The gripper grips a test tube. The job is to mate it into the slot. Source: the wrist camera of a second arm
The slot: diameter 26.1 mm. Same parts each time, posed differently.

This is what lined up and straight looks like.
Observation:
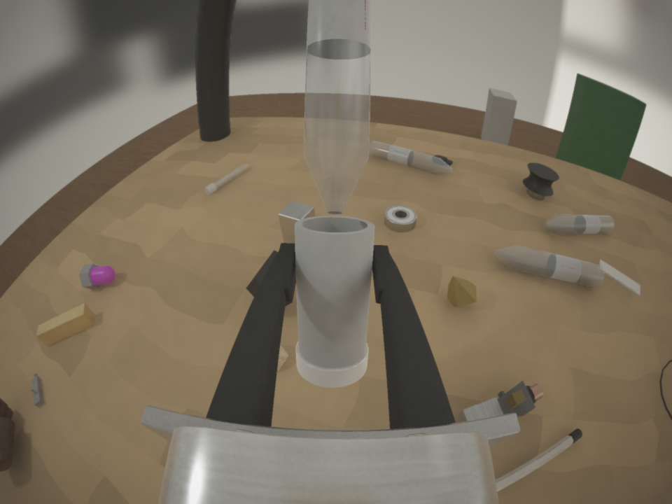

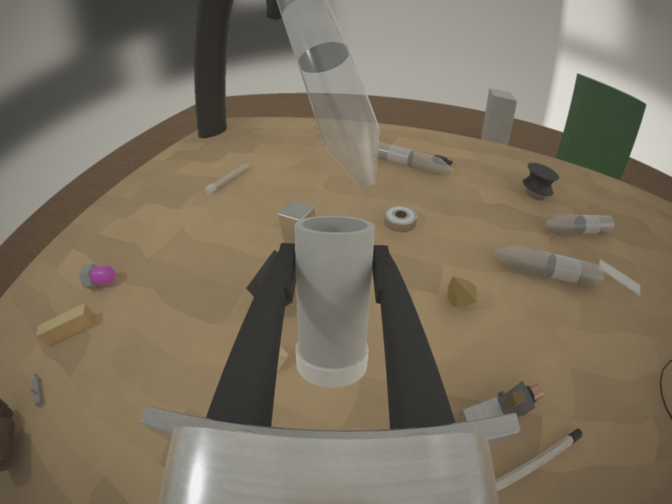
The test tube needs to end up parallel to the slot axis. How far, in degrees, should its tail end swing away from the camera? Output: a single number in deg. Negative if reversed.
-15
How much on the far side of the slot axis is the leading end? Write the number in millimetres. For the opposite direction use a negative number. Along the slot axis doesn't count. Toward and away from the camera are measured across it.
8

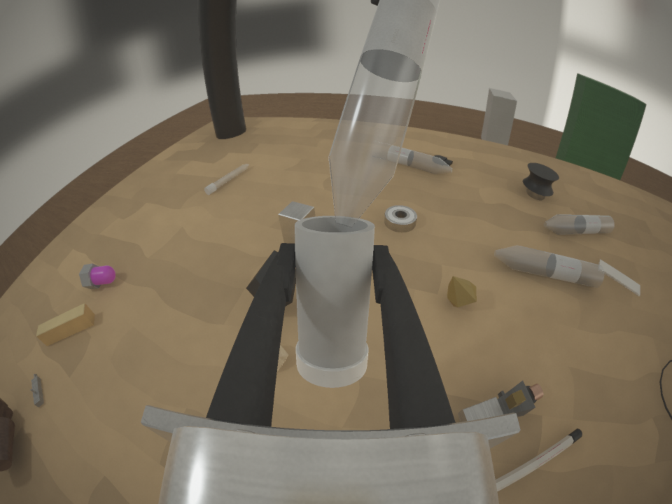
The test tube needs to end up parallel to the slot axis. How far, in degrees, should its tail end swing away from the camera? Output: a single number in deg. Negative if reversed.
-10
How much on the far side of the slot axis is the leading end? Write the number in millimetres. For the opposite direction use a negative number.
-10

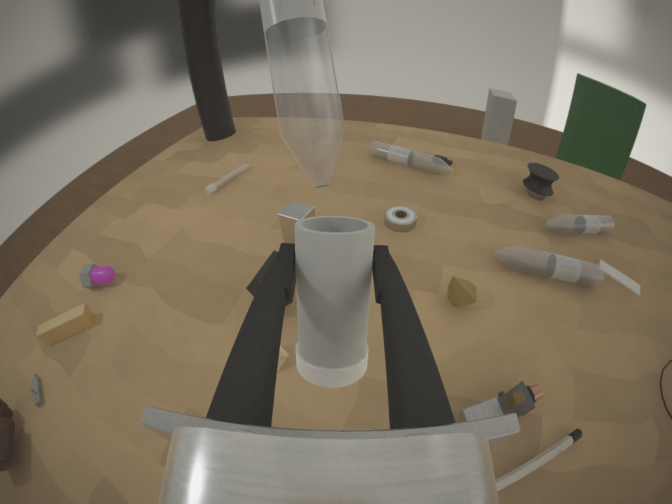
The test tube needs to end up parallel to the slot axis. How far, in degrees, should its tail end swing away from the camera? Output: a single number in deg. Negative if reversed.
1
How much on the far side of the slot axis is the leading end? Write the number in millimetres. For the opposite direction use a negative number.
2

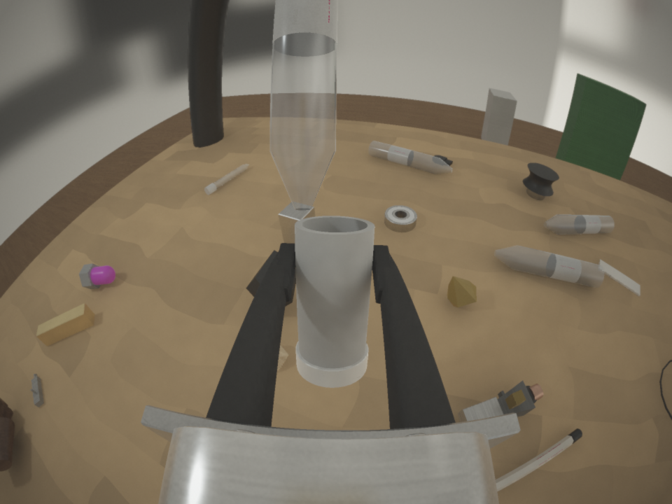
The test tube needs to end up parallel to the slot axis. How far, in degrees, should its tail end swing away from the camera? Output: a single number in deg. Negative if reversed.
-3
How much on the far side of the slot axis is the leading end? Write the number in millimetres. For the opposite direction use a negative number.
-3

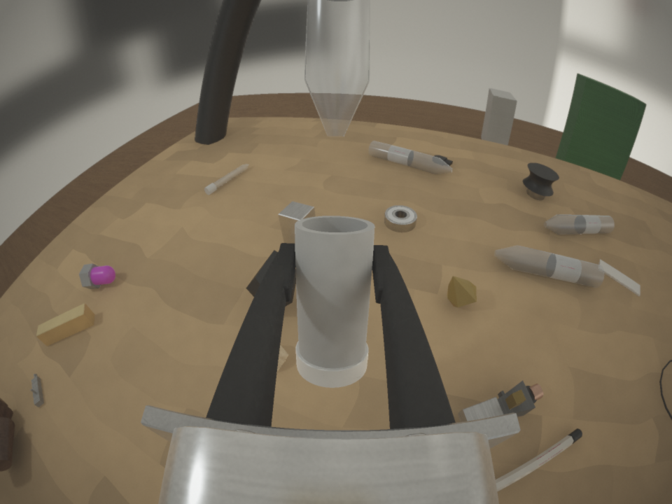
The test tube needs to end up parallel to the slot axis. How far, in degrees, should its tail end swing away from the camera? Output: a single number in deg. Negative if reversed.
0
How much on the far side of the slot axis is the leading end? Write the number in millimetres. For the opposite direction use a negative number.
0

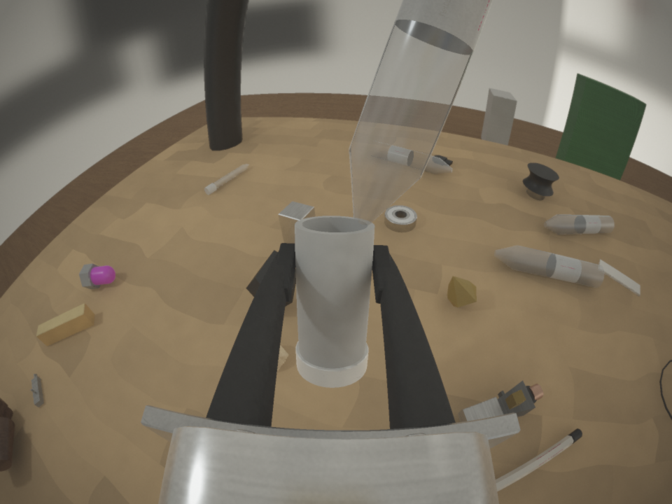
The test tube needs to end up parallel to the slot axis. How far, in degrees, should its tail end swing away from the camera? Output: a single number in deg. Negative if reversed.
14
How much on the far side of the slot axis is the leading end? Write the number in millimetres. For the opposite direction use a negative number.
-15

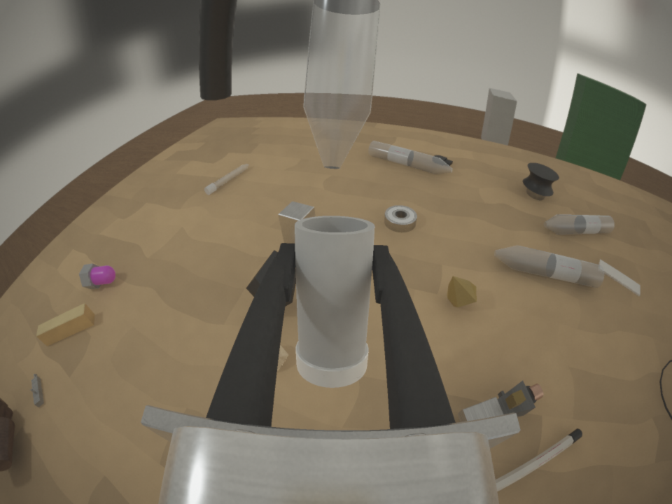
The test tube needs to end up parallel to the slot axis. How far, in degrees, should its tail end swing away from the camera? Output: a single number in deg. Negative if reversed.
6
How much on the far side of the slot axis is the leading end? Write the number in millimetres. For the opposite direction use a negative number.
-1
